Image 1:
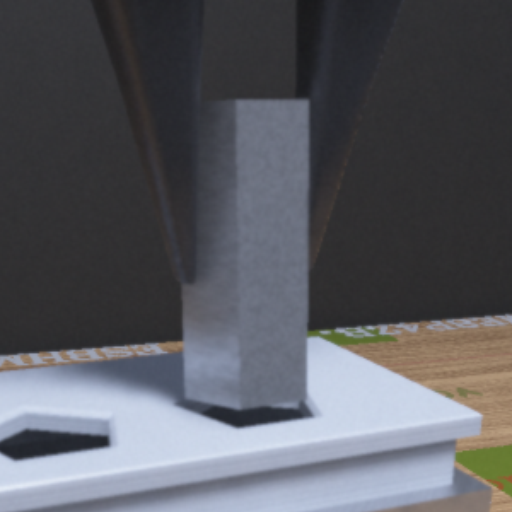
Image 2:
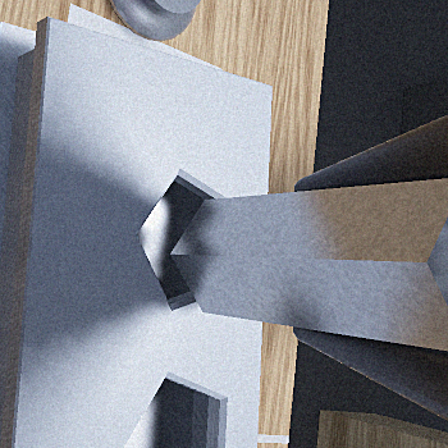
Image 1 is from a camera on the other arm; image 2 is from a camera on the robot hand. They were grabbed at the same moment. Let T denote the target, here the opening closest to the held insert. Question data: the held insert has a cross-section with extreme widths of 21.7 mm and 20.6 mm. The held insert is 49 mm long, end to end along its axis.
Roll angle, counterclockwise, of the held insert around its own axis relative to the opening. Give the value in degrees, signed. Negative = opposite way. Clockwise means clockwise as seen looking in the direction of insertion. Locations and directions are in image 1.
2.5
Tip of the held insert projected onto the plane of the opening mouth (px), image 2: [206, 255]
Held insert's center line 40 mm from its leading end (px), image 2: [414, 262]
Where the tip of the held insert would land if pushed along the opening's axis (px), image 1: [247, 410]
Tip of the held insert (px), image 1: [247, 394]
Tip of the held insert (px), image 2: [218, 256]
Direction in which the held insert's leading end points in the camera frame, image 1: [0.02, 0.95, 0.30]

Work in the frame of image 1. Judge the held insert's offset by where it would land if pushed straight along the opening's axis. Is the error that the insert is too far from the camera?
No

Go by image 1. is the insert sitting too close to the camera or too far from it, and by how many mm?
too close to the camera, 4.7 mm
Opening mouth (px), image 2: [192, 240]
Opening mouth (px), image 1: [250, 402]

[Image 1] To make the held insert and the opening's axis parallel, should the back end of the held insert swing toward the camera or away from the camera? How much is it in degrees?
Toward, 5.3 degrees

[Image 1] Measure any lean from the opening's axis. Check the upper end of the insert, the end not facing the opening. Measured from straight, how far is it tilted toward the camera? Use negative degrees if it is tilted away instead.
-5.3°
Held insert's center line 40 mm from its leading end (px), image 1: [245, 161]
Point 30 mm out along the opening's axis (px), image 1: [256, 238]
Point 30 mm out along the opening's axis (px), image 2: [330, 243]

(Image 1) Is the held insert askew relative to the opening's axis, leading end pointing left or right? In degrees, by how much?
Right, 2.3 degrees

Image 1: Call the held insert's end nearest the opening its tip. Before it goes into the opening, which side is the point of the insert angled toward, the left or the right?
It's angled toward the right.

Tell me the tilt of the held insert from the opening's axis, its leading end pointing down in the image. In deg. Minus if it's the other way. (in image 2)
0.7

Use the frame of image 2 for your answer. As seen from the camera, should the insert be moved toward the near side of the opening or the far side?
near

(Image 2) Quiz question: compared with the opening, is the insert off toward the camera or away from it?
Away from it

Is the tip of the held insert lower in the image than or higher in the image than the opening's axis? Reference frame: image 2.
Lower

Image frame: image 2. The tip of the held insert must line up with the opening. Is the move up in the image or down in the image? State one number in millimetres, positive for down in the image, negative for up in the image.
-2.9
